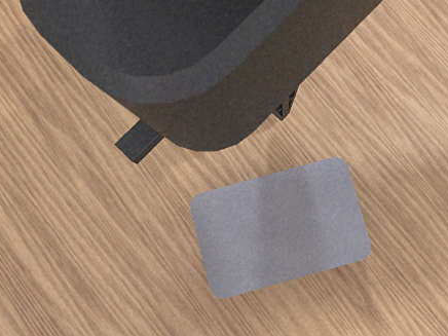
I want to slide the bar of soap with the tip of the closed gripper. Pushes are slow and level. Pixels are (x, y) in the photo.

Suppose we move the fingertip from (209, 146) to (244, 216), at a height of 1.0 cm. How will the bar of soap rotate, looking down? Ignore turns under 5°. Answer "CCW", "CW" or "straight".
CCW
